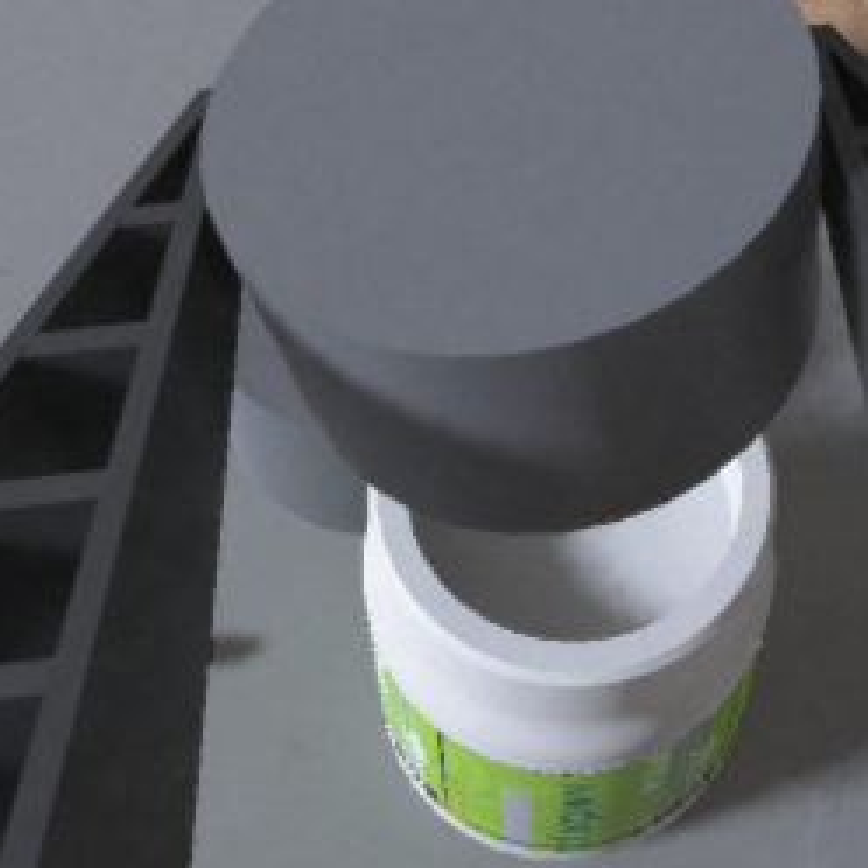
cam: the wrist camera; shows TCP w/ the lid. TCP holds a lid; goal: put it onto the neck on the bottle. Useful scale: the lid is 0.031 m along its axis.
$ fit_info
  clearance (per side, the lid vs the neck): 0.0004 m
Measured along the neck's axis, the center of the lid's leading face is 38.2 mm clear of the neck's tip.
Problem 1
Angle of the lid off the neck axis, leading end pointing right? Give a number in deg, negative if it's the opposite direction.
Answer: 9
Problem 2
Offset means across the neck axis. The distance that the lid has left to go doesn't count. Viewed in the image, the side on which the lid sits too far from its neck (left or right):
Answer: Left
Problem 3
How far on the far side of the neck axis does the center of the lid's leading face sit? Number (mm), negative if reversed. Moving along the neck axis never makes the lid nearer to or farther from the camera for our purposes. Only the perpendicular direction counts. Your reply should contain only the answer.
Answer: 1.0
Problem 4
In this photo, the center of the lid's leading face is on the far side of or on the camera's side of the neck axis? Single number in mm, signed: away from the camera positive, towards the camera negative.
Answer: 1.0
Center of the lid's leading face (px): (555, 284)
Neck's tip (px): (575, 476)
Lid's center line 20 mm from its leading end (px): (527, 163)
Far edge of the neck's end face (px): (581, 313)
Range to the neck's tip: 18.6 cm
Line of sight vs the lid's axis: 36°
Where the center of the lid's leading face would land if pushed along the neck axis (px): (549, 468)
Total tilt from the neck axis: 9°
